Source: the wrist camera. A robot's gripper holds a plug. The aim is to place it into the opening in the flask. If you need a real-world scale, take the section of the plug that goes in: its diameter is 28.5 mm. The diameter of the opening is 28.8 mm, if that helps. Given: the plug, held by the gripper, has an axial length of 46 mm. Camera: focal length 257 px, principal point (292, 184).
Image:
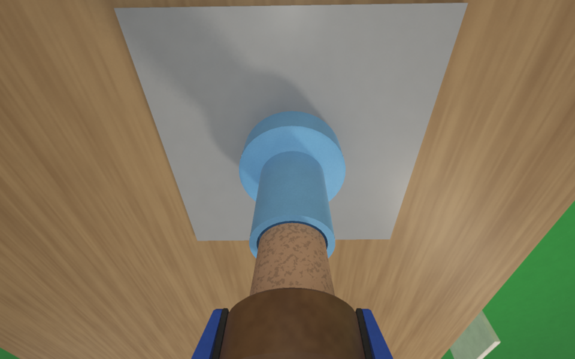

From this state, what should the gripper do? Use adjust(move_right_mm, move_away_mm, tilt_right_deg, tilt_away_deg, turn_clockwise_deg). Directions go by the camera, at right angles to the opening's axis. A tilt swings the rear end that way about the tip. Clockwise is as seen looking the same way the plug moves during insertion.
adjust(0.0, 0.0, 0, 0, 0)

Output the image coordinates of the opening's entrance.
(292, 245)

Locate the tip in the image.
(292, 246)

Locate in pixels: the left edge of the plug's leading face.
(259, 246)

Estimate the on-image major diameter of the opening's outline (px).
71 px

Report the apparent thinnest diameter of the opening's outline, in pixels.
46 px

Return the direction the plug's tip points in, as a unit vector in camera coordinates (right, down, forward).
[0.00, -0.61, 0.79]

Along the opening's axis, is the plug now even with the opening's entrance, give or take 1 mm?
yes

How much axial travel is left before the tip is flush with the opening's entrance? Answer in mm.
0.1 mm

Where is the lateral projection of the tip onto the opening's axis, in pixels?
(292, 246)

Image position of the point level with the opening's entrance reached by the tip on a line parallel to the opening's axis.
(292, 245)
